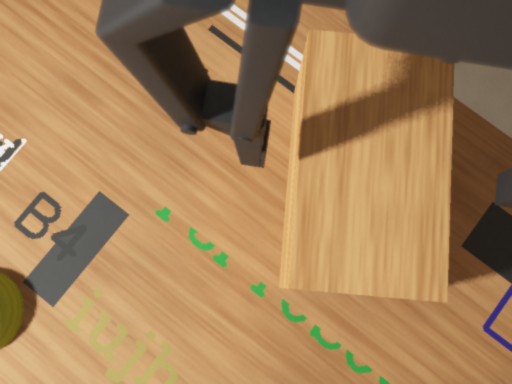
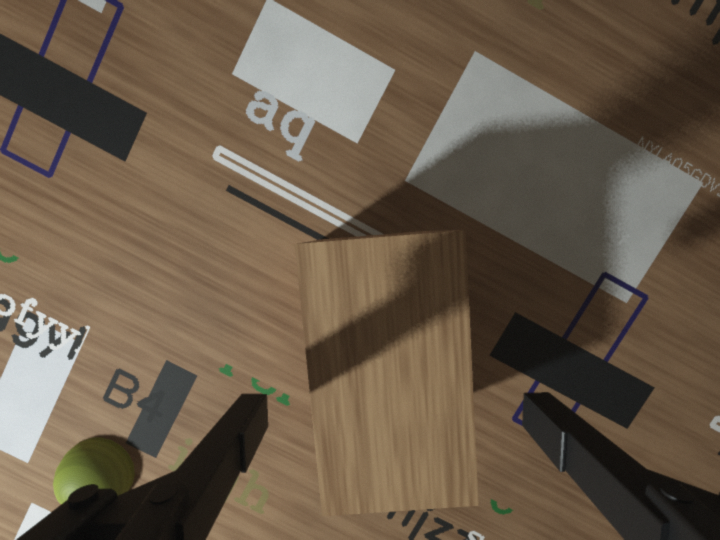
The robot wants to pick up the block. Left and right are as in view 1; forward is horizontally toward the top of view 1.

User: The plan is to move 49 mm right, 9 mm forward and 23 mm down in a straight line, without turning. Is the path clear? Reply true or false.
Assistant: false
